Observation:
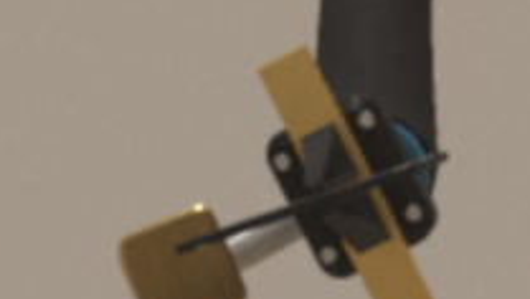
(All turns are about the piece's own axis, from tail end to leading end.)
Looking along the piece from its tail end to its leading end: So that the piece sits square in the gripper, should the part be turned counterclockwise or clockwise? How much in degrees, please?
Clockwise, 7°

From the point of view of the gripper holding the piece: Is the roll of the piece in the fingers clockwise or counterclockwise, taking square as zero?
Counterclockwise
